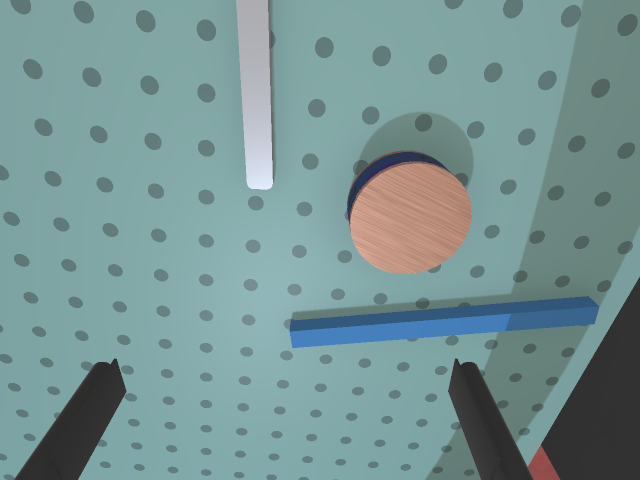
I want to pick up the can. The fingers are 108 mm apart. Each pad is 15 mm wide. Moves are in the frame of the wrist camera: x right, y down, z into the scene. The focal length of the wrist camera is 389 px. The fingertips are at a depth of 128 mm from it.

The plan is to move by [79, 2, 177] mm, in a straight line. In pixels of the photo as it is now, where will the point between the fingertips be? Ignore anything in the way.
[406, 299]

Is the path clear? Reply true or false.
true
